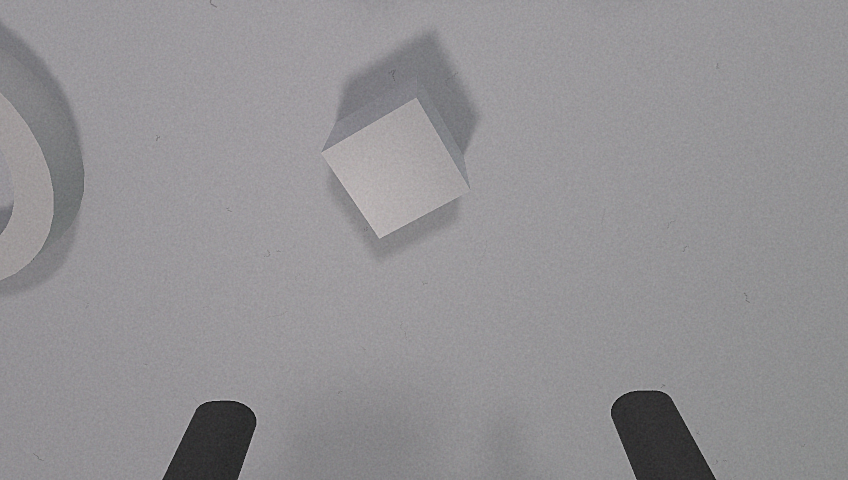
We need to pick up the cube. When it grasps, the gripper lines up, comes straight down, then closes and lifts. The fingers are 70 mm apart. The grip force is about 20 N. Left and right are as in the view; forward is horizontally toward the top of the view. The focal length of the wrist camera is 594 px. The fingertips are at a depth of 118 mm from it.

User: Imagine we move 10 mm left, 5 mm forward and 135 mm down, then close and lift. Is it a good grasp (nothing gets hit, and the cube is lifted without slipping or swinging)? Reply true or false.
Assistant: true

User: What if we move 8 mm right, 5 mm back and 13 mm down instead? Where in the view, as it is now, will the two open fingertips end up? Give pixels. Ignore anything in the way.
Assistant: [309, 390] and [625, 382]
